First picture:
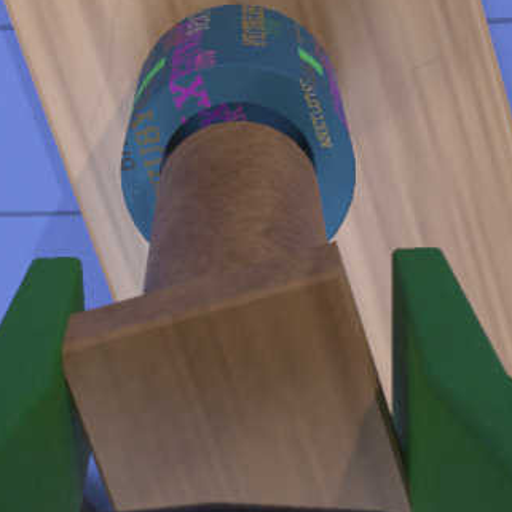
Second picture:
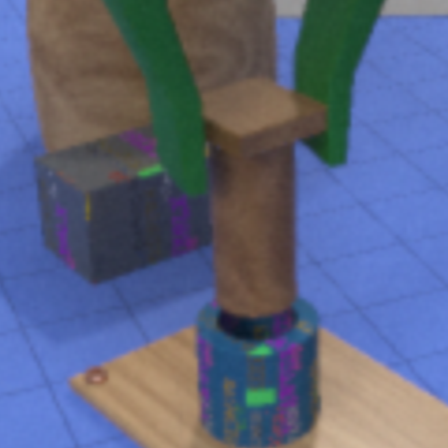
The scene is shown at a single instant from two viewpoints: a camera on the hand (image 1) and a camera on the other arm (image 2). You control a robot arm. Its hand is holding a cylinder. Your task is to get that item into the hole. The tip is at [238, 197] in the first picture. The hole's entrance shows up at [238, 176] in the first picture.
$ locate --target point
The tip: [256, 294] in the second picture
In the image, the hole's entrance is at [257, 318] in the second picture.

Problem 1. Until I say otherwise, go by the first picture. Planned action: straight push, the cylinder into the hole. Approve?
Yes. It's lined up and straight, so slide it straight in.
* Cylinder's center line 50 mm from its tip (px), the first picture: [239, 435]
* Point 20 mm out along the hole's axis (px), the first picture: [238, 245]
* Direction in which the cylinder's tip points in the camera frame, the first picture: [0.01, -0.25, 0.97]
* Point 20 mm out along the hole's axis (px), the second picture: [255, 247]
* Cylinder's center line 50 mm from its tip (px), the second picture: [250, 106]
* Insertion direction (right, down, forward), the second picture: [-0.01, 0.91, 0.42]
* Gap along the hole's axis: 6.8 mm
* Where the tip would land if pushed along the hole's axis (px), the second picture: [257, 318]
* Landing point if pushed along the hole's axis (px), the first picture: [238, 175]
